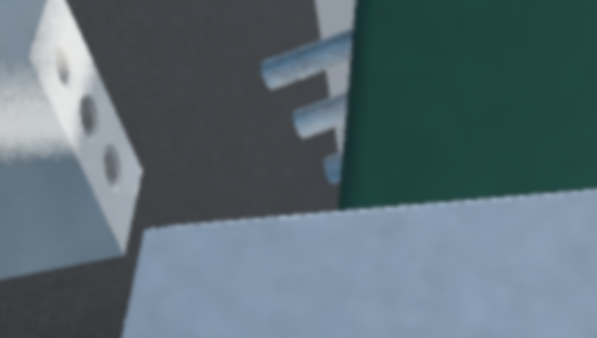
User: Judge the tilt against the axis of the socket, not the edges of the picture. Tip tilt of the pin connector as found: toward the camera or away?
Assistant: As found, the tip is tilted 3° away from the camera.
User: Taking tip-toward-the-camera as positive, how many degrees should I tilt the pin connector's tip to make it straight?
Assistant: 3 degrees
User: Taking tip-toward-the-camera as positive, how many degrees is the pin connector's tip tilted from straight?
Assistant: -3 degrees
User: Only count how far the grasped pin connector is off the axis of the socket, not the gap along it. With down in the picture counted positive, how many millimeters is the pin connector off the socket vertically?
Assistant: 3.5 mm
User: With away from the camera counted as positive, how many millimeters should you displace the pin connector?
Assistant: 3.3 mm
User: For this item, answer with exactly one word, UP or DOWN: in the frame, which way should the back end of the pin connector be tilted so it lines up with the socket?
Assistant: DOWN
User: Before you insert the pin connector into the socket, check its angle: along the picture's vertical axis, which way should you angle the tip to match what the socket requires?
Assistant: Up
